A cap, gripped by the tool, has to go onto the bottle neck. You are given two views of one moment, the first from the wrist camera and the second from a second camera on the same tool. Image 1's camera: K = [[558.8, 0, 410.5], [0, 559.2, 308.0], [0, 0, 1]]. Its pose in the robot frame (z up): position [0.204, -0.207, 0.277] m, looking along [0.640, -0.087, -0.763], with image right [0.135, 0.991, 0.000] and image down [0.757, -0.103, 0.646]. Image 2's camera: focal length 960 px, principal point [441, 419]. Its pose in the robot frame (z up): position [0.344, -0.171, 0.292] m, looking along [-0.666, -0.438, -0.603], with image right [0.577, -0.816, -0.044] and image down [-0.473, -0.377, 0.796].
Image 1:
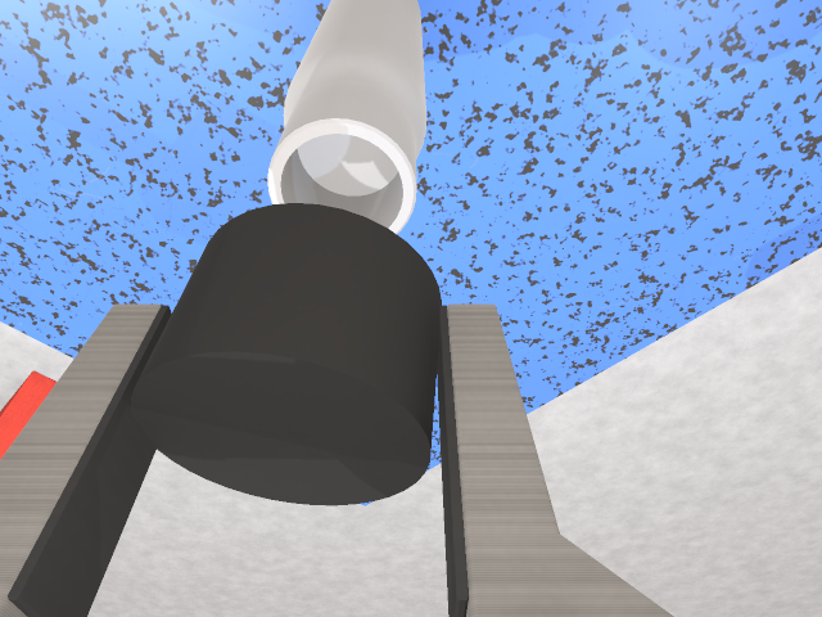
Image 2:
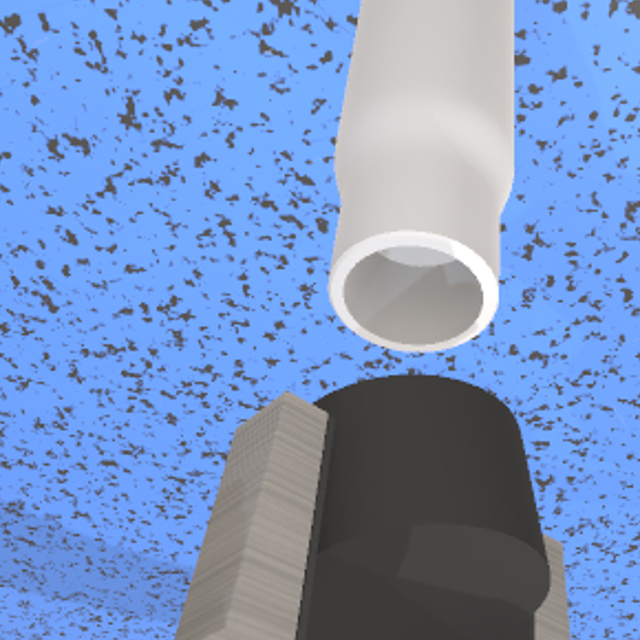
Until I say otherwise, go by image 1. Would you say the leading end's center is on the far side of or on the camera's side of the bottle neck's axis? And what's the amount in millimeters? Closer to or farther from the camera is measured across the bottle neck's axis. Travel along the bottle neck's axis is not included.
Far side, 0.3 mm

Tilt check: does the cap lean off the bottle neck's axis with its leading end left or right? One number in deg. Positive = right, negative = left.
3

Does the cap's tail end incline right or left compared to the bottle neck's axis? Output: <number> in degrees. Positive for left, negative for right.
3

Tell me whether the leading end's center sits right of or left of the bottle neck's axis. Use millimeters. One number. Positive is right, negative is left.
0.1

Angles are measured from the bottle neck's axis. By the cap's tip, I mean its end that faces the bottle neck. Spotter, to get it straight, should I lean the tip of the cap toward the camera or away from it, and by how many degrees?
Away from the camera, 9°
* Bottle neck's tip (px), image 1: [342, 192]
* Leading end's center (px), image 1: [322, 298]
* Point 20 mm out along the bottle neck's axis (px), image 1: [330, 256]
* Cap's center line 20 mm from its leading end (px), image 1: [288, 424]
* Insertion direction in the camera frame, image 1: [0.00, -0.65, 0.76]
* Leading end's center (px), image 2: [401, 454]
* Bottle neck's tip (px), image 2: [413, 298]
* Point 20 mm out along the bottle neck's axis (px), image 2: [404, 398]
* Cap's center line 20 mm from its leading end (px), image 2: [414, 581]
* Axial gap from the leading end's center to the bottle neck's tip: 29.9 mm
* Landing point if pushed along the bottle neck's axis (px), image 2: [414, 297]
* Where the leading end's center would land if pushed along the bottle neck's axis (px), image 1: [342, 194]
